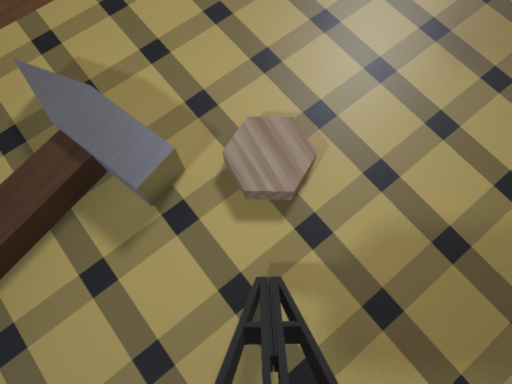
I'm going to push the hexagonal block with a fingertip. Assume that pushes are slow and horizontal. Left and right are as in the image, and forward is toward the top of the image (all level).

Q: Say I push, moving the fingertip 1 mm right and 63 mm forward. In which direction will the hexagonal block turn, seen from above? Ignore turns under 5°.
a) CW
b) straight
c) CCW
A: b

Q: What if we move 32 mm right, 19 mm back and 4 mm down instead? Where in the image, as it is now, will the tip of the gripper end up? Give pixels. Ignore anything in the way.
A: (342, 329)
